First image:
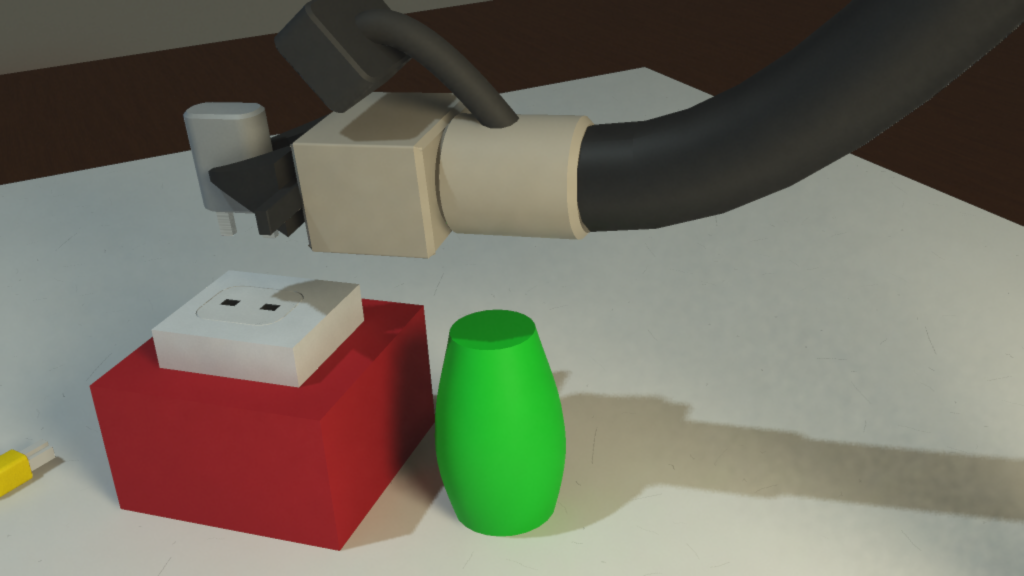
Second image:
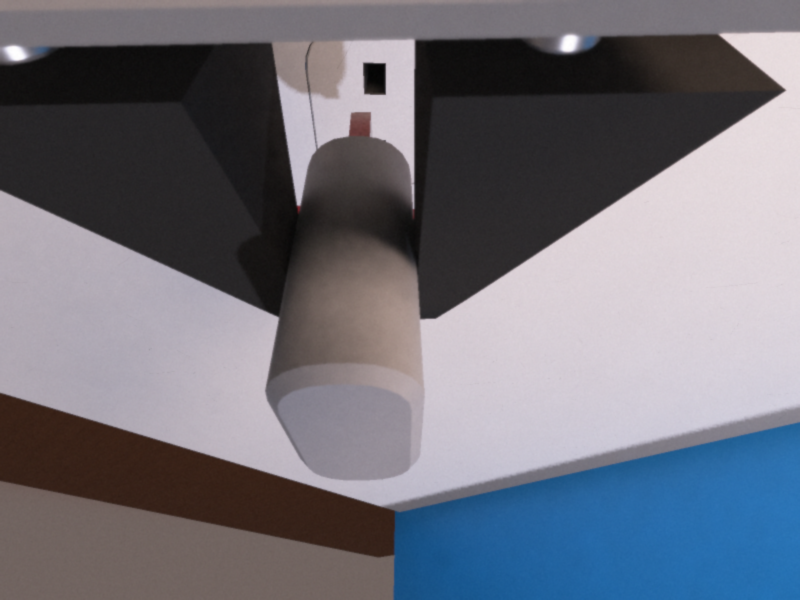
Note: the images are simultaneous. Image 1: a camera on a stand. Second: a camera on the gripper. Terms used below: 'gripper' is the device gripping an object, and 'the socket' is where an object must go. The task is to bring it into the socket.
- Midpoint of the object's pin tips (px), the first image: (250,235)
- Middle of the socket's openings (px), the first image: (250,304)
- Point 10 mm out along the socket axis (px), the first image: (246,286)
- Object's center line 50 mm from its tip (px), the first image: (228,133)
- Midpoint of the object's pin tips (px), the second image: (366,171)
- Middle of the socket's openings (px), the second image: (375,118)
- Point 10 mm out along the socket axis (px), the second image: (373,136)
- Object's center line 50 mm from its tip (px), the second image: (357,366)
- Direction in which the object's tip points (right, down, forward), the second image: [-0.02, -0.78, 0.62]
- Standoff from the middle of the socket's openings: 37 mm
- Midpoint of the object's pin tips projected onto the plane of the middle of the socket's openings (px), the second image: (374,95)
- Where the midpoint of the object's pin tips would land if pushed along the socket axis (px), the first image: (262,306)

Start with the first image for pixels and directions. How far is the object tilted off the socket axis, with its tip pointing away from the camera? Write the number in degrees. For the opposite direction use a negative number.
+1

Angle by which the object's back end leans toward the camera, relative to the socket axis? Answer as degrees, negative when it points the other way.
+1

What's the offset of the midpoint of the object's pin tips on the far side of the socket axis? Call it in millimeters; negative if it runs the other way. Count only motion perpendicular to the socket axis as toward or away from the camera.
-4

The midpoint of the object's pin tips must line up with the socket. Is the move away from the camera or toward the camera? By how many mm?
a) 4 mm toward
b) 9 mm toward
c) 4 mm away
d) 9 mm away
c

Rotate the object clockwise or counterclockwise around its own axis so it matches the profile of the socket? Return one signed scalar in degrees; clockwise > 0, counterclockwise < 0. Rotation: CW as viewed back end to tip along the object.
+2

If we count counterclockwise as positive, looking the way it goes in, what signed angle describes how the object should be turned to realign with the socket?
-2°

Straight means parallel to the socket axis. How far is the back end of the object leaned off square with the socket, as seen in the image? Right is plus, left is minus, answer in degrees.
-2°

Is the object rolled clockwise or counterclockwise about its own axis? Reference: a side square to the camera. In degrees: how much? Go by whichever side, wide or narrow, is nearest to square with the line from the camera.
Clockwise, 34°

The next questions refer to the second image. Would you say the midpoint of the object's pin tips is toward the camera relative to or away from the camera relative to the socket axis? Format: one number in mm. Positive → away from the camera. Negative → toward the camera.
-7
